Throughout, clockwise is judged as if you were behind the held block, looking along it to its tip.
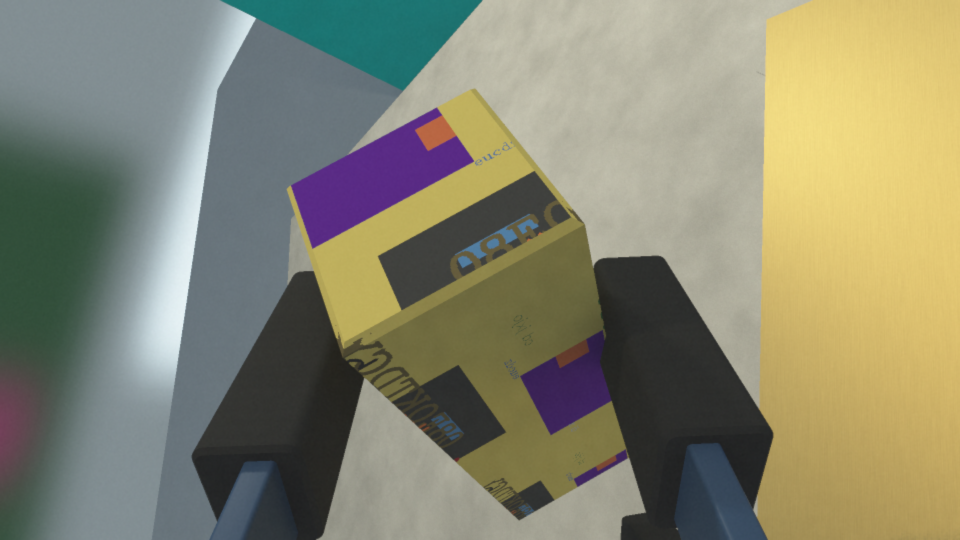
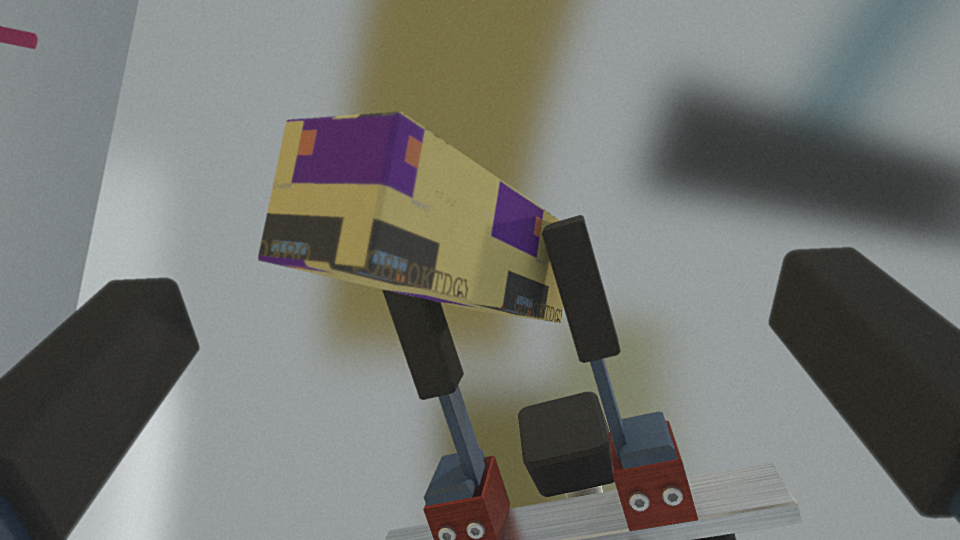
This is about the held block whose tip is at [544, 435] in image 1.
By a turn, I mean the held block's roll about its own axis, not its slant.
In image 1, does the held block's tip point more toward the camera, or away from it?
away

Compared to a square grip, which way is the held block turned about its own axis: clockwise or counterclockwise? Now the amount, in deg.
23° counterclockwise

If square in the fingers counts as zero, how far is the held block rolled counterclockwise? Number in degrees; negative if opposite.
23

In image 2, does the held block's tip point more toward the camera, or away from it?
toward
